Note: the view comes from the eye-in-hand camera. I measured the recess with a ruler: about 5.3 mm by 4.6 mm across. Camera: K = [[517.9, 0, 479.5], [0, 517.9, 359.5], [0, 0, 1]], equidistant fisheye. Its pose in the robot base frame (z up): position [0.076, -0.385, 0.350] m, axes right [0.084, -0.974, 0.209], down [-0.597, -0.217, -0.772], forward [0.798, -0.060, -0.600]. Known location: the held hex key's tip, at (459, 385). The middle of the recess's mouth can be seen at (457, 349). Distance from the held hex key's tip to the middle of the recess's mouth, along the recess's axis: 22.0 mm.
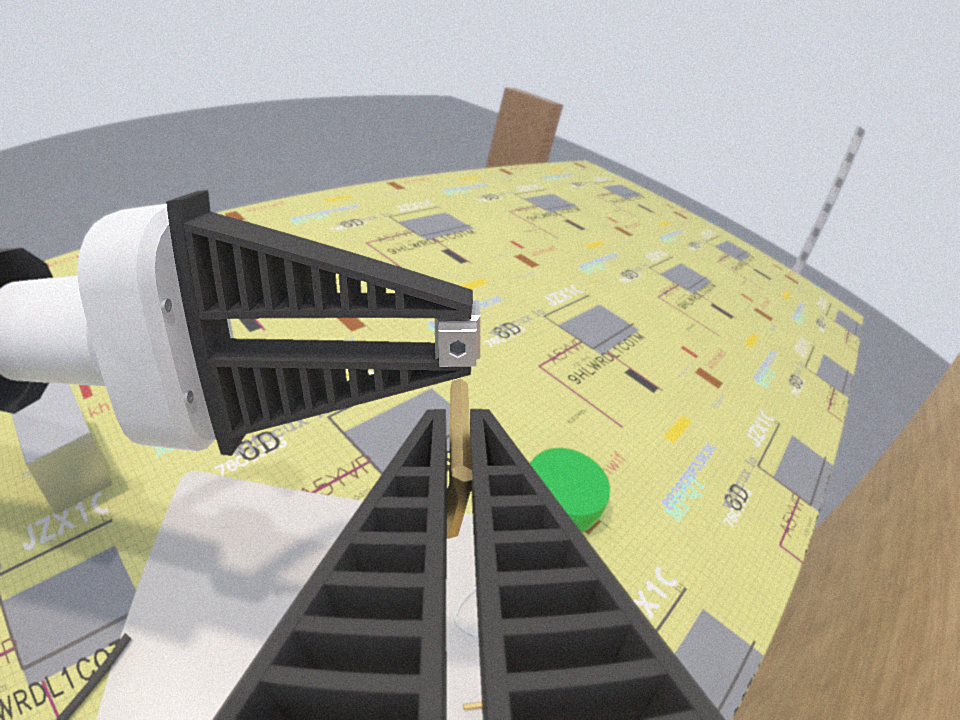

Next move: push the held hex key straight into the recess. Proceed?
Not yet. Twist the held hex key 12° counterclockwise, as seen from its rear end. Then slide it straight in.

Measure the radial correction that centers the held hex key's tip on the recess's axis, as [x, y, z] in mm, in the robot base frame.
[0.0, 0.3, 0.4]

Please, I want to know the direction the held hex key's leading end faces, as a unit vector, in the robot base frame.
[0.98, 0.09, -0.20]

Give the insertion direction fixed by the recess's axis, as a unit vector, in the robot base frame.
[0.98, 0.09, -0.20]
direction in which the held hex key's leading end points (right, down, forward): [-0.04, -0.45, 0.89]
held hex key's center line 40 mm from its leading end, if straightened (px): (460, 482)
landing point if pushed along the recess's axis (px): (458, 350)
